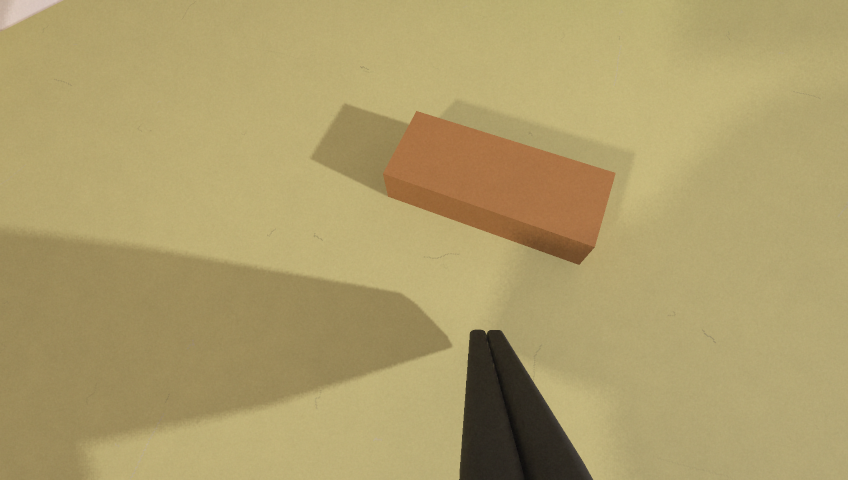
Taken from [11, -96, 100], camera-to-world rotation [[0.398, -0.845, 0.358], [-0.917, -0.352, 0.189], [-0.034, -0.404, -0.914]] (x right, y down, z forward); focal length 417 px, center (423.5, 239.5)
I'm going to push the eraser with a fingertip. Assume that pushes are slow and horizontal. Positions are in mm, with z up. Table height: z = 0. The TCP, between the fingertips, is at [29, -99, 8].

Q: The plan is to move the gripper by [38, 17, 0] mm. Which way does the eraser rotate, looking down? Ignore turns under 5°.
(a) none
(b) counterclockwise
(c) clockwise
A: c

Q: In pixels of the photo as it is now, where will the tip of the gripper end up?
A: [474, 181]

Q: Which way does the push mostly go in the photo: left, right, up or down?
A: up

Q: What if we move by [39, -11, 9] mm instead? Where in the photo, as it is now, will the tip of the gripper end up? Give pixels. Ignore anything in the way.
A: [595, 194]

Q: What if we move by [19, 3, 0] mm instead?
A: [500, 263]

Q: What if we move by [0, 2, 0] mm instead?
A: [477, 342]

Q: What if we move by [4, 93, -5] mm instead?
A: [171, 199]
